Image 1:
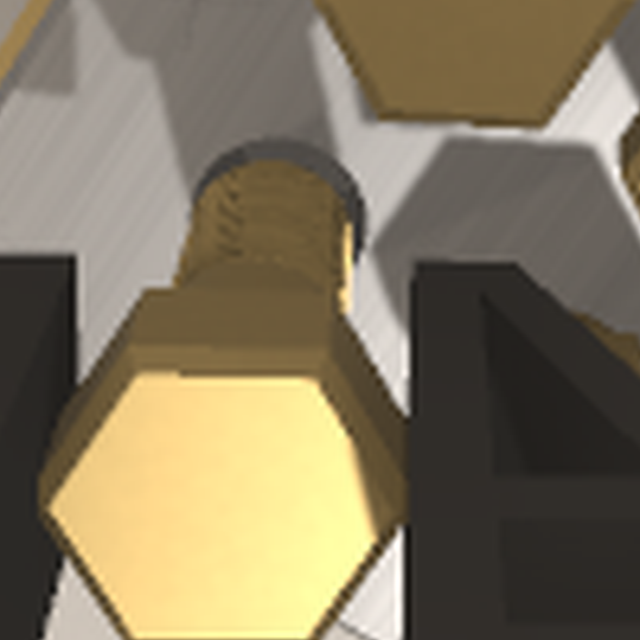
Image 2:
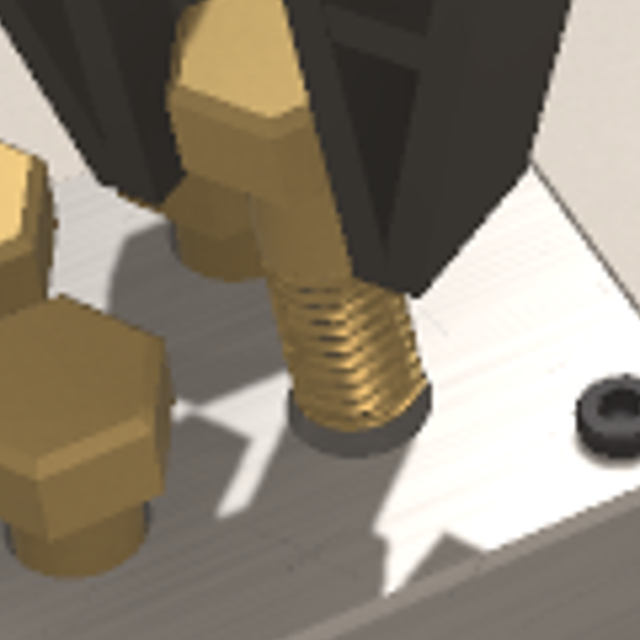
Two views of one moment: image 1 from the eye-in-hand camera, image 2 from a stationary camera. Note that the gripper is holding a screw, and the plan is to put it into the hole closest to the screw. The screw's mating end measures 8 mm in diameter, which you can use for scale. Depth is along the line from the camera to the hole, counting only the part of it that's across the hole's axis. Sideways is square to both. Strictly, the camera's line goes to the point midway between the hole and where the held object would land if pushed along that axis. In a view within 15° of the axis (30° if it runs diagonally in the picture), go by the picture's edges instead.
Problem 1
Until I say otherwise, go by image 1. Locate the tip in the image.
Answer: [271, 232]

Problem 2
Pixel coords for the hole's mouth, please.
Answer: [279, 221]

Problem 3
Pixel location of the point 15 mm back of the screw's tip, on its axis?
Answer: [248, 364]

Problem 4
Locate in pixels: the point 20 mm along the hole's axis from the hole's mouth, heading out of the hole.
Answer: [213, 400]

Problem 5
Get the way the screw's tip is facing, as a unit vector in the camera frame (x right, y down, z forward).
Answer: [-0.11, -0.30, 0.95]

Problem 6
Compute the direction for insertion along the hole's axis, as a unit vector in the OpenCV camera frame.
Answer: [-0.04, -0.30, 0.95]

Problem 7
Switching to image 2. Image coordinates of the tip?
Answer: [358, 386]

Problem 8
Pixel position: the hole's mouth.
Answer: [359, 402]

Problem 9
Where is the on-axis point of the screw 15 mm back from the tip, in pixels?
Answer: [317, 203]

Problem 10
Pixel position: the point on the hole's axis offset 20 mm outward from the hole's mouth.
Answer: [324, 165]

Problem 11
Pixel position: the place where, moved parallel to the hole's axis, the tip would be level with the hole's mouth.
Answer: [361, 403]

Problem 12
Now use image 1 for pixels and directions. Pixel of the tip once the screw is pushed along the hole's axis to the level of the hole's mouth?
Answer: [275, 221]

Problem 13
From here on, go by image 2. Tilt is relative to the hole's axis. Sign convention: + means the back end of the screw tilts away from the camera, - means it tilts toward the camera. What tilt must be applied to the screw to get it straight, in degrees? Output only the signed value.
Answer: -2.6

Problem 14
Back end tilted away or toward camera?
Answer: away

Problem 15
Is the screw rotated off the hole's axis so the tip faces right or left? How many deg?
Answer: right, 3.2 degrees
